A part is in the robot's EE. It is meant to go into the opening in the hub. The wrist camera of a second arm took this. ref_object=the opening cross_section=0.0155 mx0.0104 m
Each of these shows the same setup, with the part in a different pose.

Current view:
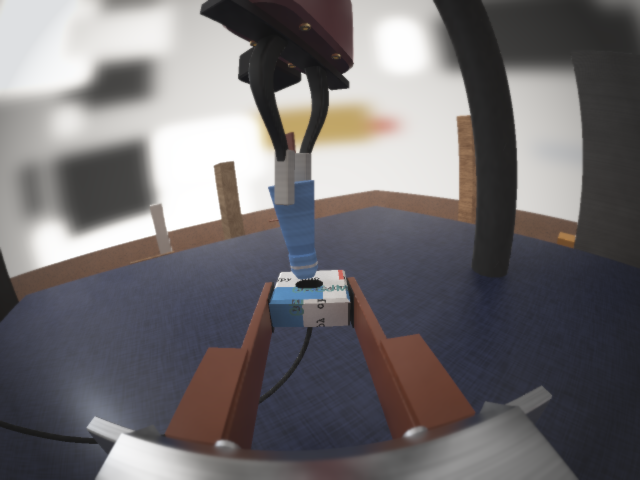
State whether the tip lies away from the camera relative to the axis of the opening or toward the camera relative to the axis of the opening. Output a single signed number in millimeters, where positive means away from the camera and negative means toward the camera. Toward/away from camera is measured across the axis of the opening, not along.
+2.2
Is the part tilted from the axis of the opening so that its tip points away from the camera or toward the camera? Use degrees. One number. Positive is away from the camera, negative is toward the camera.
+3
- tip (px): (305, 275)
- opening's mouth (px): (309, 283)
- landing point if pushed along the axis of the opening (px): (306, 282)
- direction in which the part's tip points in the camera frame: [0.13, 0.92, 0.36]

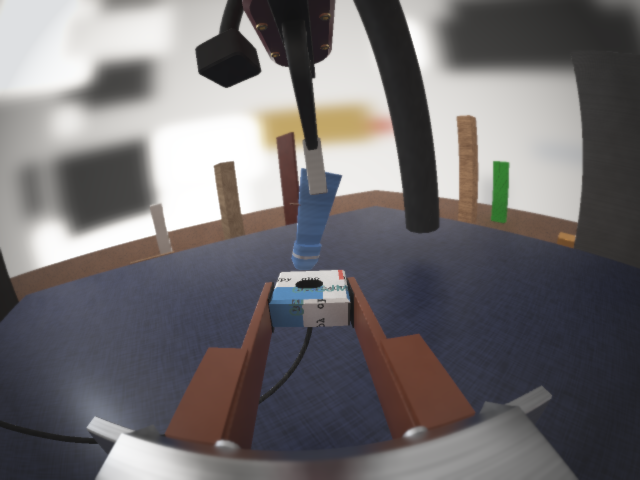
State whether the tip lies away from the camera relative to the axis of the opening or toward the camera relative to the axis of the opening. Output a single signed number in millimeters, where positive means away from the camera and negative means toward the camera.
+0.4
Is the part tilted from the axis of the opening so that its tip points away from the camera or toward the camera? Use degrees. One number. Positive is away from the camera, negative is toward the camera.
+2
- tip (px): (303, 267)
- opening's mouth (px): (309, 283)
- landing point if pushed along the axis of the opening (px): (304, 284)
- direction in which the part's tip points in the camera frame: [-0.20, 0.93, 0.32]

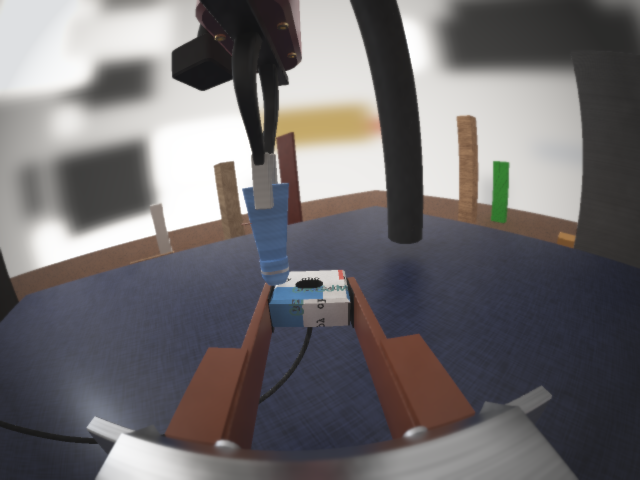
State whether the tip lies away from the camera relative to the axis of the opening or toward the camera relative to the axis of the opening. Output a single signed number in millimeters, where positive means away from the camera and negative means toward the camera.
-2.0
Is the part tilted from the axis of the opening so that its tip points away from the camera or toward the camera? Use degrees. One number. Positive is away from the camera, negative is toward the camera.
0
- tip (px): (276, 282)
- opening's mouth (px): (309, 283)
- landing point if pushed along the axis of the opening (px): (277, 288)
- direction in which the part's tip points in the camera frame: [0.06, 0.95, 0.30]

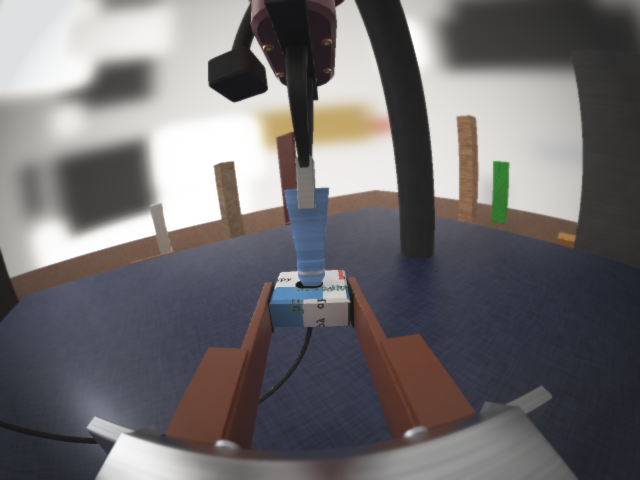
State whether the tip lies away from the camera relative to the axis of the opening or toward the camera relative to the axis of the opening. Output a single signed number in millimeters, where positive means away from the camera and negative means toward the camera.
-0.9
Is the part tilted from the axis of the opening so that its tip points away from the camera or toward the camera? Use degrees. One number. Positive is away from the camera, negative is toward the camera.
-6
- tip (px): (311, 283)
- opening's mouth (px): (309, 283)
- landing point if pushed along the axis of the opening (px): (311, 284)
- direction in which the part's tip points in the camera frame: [0.05, 0.98, 0.21]

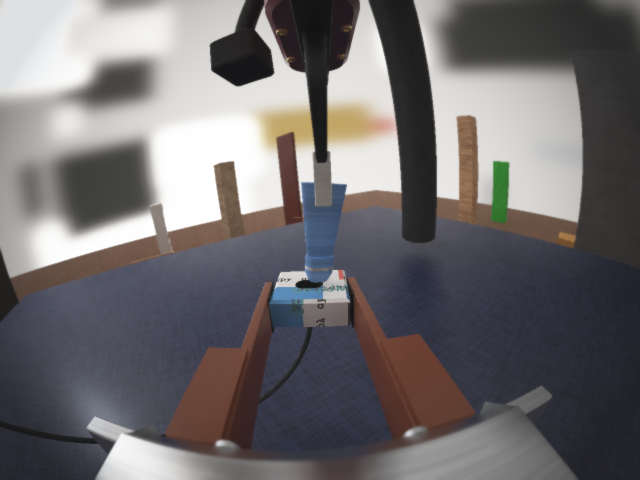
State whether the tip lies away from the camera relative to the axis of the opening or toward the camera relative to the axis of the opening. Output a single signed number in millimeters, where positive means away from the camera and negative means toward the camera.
-1.6
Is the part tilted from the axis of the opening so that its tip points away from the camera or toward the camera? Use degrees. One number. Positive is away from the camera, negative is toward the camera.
-1
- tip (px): (318, 279)
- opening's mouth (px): (309, 283)
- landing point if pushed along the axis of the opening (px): (318, 284)
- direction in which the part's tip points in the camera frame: [-0.06, 0.96, 0.29]

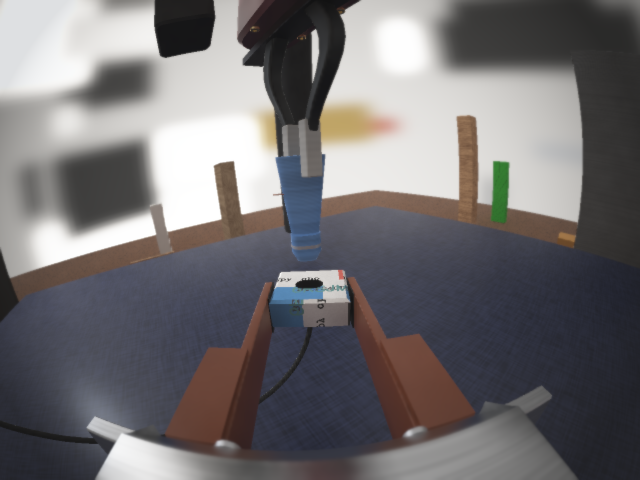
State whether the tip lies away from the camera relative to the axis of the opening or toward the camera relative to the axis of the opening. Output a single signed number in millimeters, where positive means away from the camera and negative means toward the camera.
-4.5
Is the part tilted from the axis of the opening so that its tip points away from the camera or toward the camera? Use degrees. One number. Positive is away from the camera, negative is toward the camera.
+3
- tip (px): (307, 258)
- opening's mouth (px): (309, 283)
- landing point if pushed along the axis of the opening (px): (309, 287)
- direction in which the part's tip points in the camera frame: [0.05, 0.93, 0.35]

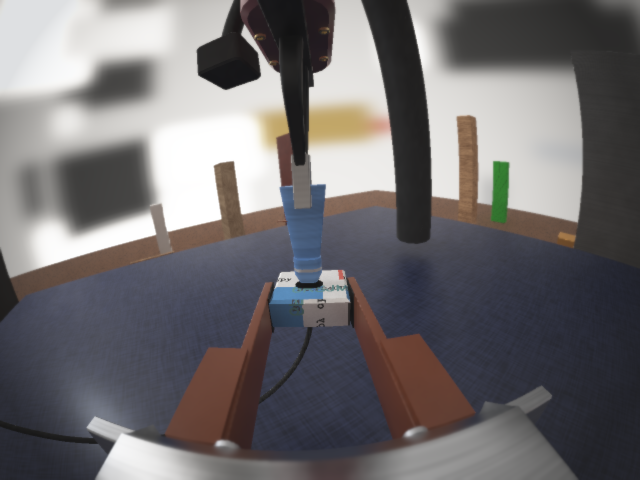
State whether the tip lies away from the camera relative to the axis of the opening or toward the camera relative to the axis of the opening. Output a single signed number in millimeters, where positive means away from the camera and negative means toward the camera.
0.0
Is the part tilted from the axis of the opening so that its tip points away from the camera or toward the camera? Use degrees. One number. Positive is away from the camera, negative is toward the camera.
0
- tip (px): (308, 280)
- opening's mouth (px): (309, 283)
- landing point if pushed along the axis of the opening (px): (309, 283)
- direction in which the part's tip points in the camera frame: [0.05, 0.95, 0.30]

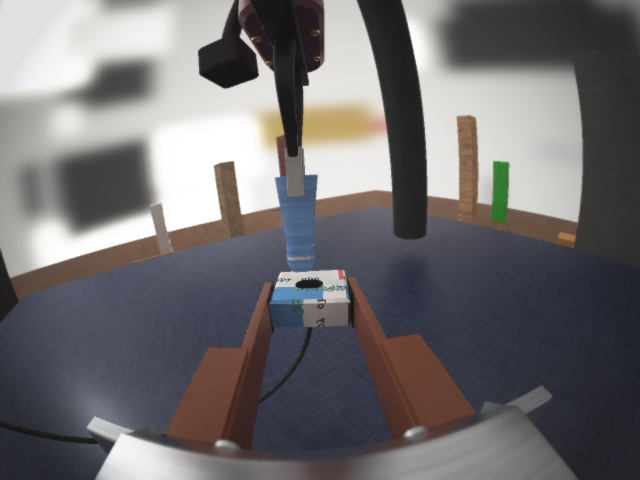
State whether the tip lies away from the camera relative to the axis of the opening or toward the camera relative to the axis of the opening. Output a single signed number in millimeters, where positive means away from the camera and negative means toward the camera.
+2.9
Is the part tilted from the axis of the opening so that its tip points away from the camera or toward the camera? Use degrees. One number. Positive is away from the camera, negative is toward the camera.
-9
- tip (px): (301, 270)
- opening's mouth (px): (309, 283)
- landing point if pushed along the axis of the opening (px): (302, 282)
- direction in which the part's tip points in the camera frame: [0.05, 0.99, 0.15]
